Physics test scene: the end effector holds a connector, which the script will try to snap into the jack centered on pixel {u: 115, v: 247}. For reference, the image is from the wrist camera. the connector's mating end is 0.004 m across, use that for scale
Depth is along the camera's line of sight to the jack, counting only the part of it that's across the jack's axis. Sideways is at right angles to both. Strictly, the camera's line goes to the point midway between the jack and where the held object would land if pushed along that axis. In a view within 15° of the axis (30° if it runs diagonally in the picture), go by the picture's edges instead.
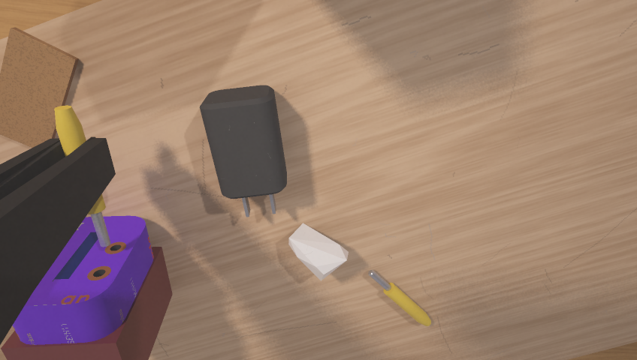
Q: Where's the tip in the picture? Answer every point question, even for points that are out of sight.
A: (106, 245)

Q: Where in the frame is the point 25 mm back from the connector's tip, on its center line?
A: (90, 193)

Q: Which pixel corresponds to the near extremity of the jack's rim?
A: (116, 250)

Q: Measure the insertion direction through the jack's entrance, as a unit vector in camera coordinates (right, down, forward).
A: [-0.01, 0.88, 0.47]

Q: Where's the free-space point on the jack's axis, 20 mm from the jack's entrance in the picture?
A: (104, 210)

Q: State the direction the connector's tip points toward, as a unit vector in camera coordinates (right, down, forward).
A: [-0.01, 0.88, 0.47]

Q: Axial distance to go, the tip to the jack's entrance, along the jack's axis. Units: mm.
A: 7.3 mm

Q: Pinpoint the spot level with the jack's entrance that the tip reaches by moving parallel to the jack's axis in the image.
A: (110, 258)

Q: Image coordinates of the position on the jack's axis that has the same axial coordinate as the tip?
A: (111, 234)

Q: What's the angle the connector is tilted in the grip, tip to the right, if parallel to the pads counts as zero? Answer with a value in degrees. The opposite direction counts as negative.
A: 0

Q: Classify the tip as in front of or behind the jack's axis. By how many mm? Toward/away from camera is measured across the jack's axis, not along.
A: 6.8 mm in front

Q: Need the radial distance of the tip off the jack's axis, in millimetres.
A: 7.5
